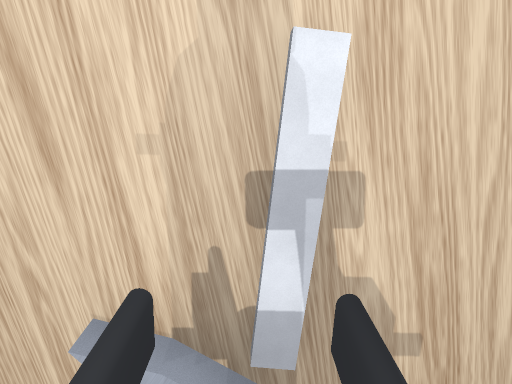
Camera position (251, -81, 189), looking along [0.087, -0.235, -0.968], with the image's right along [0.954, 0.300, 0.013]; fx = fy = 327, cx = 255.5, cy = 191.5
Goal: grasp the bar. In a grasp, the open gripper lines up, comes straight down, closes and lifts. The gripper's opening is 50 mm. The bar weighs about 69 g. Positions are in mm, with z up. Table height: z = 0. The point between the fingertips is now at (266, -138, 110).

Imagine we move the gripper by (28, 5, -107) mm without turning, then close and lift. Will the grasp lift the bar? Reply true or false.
true
